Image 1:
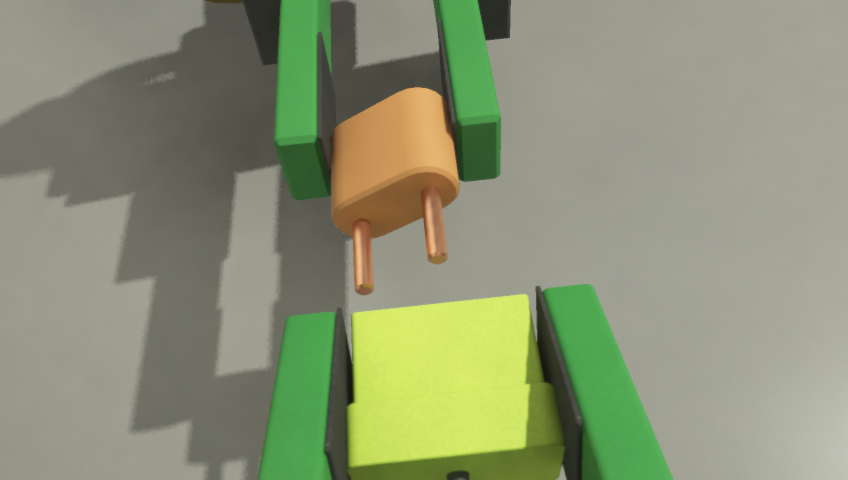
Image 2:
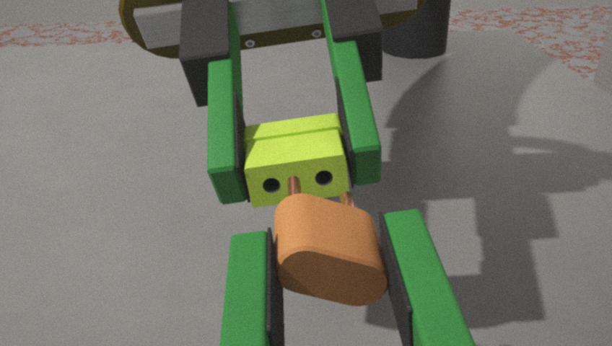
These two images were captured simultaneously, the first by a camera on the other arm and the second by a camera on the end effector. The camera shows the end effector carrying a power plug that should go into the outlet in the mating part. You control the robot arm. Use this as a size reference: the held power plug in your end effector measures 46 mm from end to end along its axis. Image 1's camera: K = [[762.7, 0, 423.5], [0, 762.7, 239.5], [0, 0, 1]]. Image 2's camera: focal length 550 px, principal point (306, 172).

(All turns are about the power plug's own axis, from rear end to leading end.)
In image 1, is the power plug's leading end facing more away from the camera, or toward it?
Toward

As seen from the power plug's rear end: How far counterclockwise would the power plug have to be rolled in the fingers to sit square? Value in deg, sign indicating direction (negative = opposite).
+28
